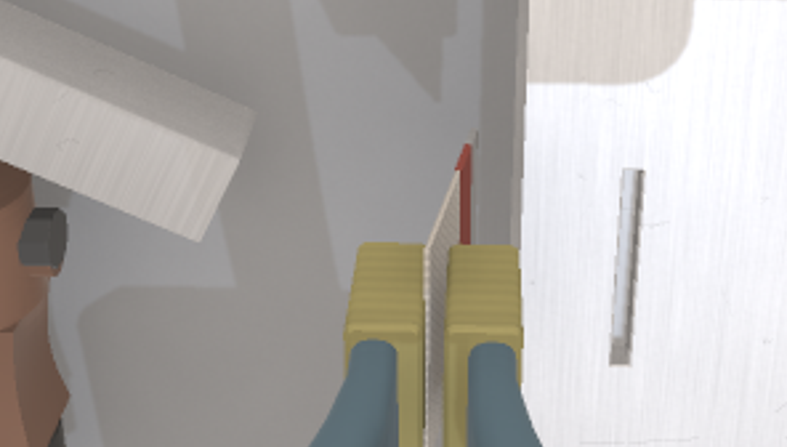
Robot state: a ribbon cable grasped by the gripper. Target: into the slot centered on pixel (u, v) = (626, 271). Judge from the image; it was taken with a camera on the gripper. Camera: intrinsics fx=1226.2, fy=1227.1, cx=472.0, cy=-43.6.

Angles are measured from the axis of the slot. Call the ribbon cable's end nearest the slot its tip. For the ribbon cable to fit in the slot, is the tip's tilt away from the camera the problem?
Yes

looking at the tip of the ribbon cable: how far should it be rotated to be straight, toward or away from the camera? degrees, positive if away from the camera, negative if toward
-2°

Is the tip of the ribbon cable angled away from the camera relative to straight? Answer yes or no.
yes

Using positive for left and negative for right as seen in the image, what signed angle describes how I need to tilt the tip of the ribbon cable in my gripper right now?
10°

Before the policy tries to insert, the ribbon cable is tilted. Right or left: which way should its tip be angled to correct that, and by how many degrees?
Left, 10 degrees

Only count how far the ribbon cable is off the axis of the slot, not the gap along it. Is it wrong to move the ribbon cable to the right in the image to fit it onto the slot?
No

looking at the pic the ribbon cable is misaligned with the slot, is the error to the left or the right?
to the left

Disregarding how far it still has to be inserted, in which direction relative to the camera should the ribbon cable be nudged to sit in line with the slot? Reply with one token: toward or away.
away

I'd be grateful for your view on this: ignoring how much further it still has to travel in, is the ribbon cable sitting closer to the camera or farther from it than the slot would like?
closer
